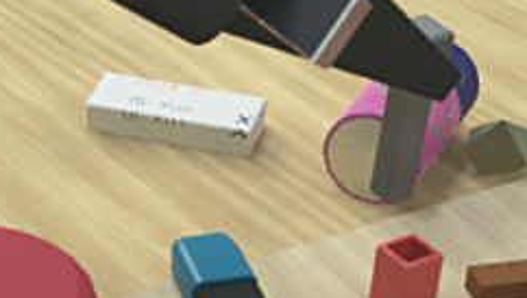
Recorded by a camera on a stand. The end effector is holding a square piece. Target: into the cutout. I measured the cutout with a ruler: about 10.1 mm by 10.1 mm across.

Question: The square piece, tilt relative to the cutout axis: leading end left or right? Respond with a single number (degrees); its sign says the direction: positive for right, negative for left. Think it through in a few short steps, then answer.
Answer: Leading end at [391, 193]
50 mm back along its center line: [419, 43]
If it were straight, that would be at [414, 38]
The difference has a component of 6.0 px right
At about 3.75 px/mm, that's 6.0 / 3.75 = 1.6 mm
Its top leans asin(1.6 / 50) = 2° that way, so its leading end points left
Answer: -2
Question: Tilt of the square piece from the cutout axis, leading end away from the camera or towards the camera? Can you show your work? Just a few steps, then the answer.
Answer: Leading end at [391, 193]
50 mm back along its center line: [419, 43]
If it were straight, that would be at [414, 38]
The difference has a component of 3.8 px towards the camera
At about 1.69 px/mm, that's 3.8 / 1.69 = 2.2 mm
Its top leans asin(2.2 / 50) = 3° that way, so its leading end points away from the camera
Answer: Away
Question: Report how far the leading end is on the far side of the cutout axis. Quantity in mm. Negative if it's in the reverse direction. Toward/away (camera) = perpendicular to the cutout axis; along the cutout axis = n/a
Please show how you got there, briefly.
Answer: Leading end at [391, 193], cutout at [410, 249]
Gap along the axis ≈ 12.6 mm
Pushed straight in, it lands at [385, 229]
Its miss has a component of 16.0 px away from the camera
Scale that way ≈ 1.88 px/mm
Offset = 16.0 / 1.88 = 8.5 mm
Answer: 8.5
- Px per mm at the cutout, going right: 3.5
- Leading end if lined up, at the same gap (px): [416, 213]
